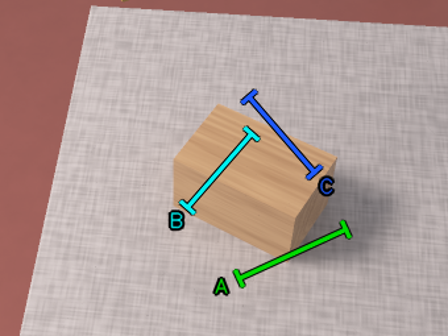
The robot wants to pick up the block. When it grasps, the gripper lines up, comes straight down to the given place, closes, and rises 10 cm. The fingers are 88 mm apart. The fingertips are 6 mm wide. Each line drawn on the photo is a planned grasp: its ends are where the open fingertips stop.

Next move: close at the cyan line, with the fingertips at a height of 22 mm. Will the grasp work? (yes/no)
yes
